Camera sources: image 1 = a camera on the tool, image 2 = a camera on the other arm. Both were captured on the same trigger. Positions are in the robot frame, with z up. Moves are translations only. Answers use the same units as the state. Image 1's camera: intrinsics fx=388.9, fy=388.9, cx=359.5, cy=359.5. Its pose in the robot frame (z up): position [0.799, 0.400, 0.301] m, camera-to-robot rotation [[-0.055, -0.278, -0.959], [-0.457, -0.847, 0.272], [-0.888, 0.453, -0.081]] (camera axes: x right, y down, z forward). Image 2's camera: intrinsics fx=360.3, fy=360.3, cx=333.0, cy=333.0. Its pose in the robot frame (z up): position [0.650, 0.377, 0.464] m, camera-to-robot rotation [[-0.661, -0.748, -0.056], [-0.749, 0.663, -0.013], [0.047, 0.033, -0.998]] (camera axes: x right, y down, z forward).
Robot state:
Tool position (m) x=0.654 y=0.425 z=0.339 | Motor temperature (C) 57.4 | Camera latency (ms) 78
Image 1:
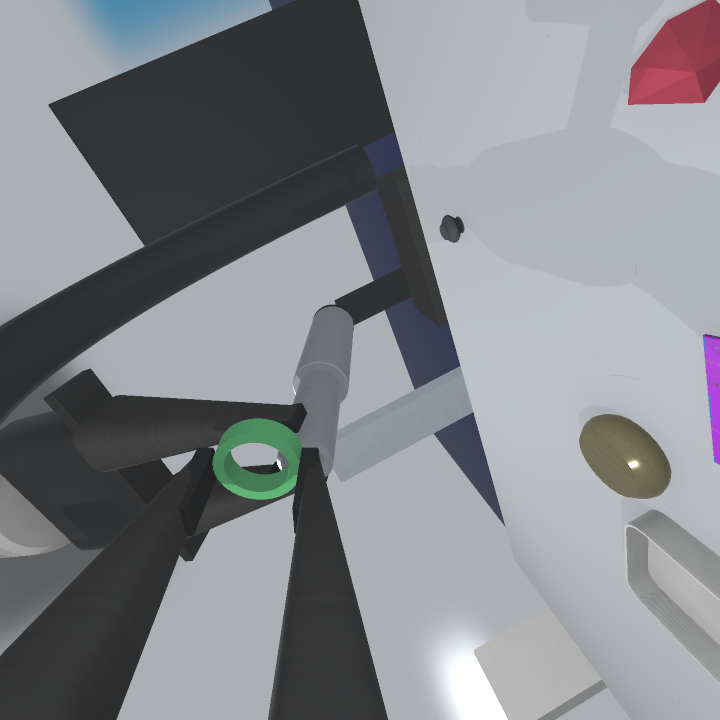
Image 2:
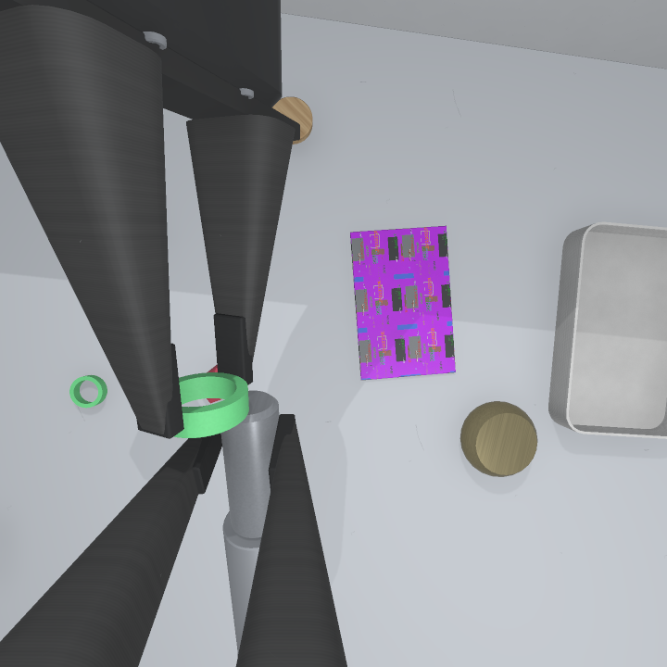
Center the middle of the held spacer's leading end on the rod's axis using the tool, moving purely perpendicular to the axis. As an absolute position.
x=0.647 y=0.413 z=0.329
